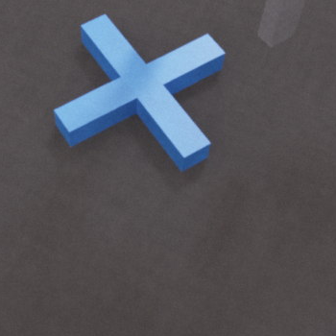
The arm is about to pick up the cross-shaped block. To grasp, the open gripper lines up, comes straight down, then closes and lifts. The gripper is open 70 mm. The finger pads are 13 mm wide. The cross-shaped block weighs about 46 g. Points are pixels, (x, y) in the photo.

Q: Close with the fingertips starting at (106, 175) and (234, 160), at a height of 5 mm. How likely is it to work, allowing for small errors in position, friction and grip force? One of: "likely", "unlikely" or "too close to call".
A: too close to call
